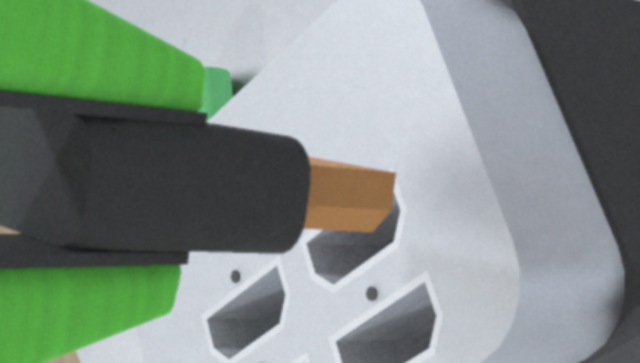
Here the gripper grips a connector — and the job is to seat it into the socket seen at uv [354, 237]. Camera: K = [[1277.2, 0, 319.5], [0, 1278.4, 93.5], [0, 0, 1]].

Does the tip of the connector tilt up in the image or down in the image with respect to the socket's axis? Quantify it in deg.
0 degrees
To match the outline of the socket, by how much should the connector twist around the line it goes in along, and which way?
Anticlockwise, 36°.
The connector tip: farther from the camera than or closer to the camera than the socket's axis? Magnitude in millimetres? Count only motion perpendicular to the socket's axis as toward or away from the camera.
10 mm closer
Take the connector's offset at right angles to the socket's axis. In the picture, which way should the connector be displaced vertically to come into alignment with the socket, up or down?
Down
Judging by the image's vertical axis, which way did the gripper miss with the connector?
Up
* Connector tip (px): (342, 193)
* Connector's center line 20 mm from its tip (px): (217, 184)
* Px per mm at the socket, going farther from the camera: 4.8
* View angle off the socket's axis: 47 degrees
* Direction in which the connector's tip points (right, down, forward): [0.75, 0.10, 0.65]
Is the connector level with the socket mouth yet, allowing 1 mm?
No
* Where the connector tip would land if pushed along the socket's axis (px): (409, 198)
